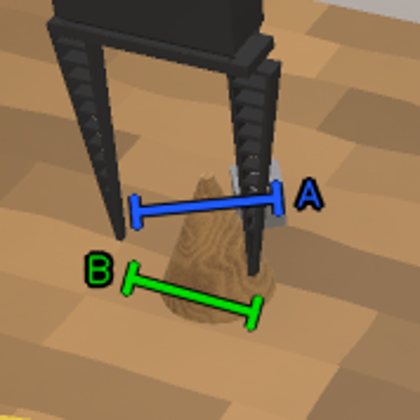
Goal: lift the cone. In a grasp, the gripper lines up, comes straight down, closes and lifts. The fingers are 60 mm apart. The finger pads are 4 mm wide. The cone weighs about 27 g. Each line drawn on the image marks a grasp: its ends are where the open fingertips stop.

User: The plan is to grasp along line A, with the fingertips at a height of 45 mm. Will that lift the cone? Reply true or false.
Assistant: true
